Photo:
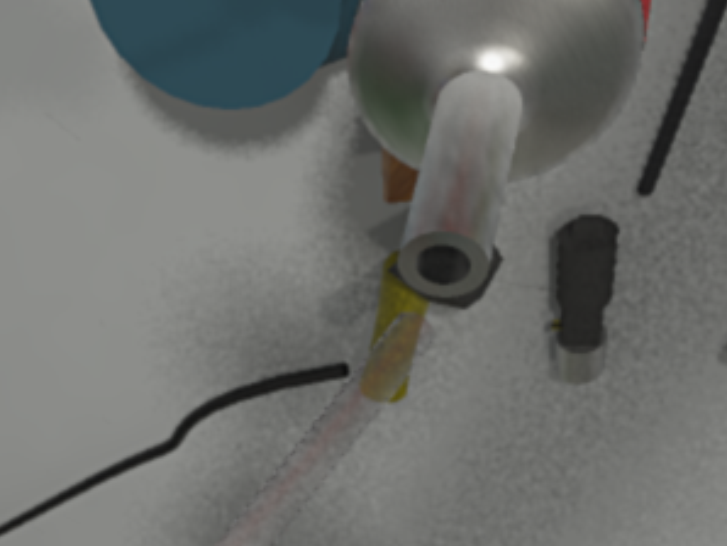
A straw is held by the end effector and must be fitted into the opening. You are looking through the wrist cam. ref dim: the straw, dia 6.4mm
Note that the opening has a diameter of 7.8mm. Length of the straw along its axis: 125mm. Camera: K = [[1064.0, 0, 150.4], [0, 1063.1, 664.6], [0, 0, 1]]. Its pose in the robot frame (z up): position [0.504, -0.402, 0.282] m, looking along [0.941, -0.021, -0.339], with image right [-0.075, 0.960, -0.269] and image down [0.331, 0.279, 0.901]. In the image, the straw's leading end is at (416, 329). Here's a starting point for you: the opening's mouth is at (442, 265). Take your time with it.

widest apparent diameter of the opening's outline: 55 px
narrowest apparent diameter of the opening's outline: 40 px
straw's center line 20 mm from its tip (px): (337, 429)
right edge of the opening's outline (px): (470, 269)
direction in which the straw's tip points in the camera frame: [0.60, -0.77, 0.22]
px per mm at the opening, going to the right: 7.1
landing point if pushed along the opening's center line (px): (427, 281)

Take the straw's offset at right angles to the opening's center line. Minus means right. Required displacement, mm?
-1.6 mm

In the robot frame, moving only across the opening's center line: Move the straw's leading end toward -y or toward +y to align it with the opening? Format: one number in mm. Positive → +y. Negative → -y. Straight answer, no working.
+1.0

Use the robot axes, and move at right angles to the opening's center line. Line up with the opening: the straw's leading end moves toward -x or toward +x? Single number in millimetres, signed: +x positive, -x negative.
-3.9

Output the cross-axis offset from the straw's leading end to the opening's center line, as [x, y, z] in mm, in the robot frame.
[-3.9, 1.0, 0.0]

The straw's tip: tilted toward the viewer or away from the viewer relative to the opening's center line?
toward

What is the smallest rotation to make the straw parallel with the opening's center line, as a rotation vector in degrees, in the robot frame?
[-21, -5, 0]

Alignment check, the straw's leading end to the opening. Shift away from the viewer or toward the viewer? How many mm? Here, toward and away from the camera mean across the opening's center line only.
3.7 mm toward
